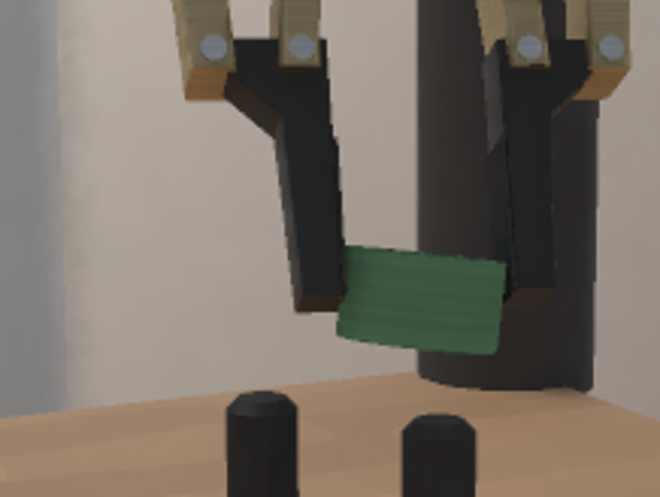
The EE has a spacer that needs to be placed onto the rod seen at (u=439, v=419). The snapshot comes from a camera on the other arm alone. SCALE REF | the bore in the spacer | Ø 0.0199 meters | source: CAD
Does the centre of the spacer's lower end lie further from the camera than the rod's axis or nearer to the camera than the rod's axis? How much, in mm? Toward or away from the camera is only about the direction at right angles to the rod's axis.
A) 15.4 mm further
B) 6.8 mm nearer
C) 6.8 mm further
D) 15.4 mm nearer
A
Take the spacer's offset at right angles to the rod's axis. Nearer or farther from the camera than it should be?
farther
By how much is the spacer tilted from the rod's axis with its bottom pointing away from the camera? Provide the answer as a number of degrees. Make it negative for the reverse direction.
-8
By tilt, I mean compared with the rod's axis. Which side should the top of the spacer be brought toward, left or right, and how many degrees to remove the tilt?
Left, 6°
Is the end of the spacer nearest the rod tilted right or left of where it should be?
left
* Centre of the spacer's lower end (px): (416, 344)
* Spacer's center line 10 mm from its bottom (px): (422, 287)
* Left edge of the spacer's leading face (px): (335, 335)
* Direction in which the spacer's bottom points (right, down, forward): [-0.11, 0.99, 0.05]
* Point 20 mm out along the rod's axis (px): (440, 303)
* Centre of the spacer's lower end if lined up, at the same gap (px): (439, 363)
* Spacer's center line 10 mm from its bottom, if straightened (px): (416, 287)
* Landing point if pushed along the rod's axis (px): (415, 398)
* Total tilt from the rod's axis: 10°
